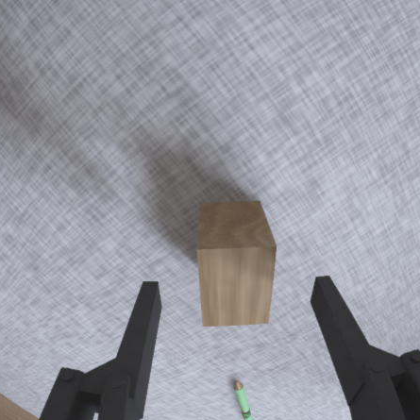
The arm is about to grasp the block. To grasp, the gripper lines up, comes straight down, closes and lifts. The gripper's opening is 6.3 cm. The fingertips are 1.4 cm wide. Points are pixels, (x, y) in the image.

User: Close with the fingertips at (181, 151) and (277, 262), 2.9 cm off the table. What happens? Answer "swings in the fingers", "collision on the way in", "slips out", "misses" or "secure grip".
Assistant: collision on the way in
